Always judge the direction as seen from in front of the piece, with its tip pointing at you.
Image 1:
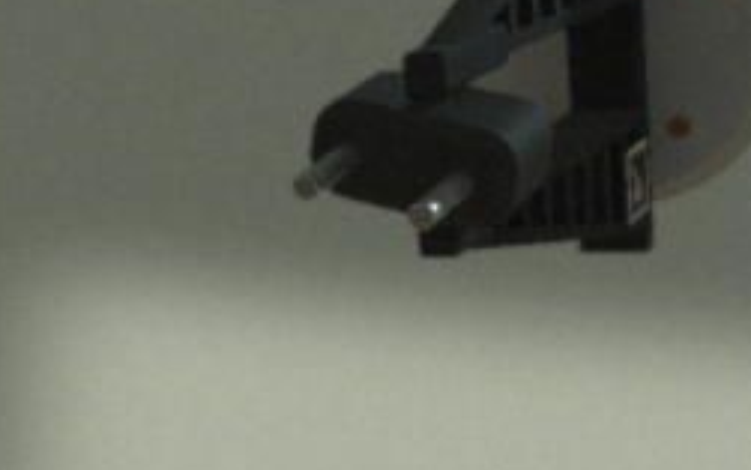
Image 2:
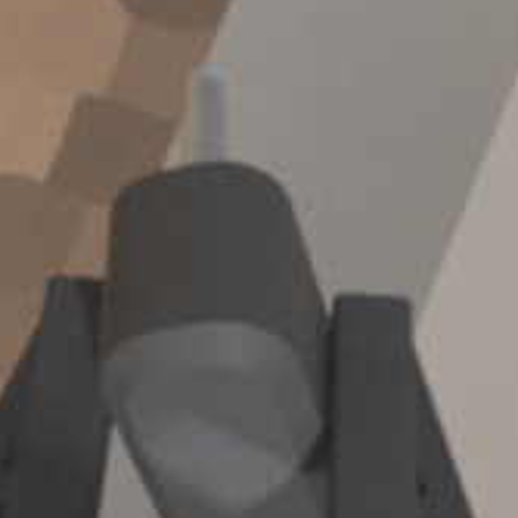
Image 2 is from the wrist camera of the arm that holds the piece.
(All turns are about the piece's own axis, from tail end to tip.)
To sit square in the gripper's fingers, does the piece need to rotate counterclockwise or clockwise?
counterclockwise
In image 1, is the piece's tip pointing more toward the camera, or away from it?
toward
